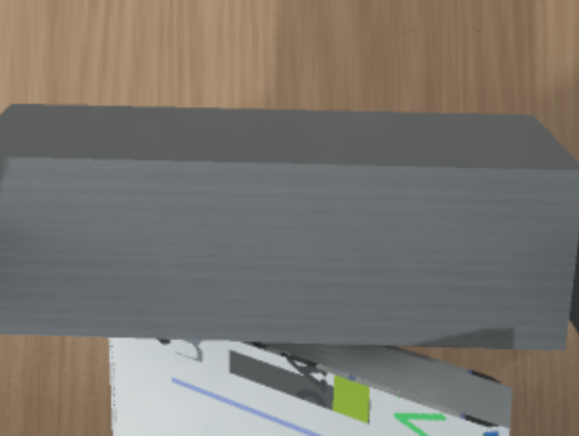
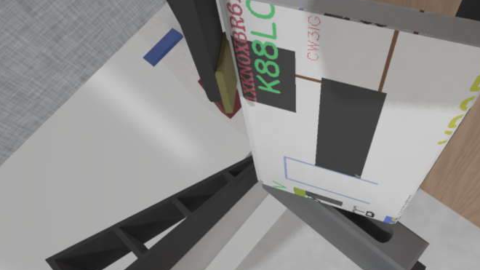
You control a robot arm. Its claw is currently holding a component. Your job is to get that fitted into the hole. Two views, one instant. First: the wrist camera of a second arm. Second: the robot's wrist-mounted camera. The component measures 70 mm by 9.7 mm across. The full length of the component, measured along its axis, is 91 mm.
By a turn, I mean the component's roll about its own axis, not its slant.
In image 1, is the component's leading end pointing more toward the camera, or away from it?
toward
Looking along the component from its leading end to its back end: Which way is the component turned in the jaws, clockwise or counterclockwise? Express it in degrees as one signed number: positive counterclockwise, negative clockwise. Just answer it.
19.8
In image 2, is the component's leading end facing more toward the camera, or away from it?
away
